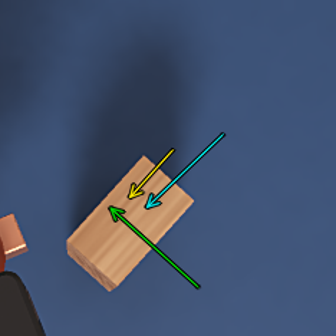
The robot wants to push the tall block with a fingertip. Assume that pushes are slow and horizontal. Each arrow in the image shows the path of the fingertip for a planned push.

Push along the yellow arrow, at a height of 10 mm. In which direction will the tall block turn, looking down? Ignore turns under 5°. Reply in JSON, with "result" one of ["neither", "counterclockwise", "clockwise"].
{"result": "counterclockwise"}
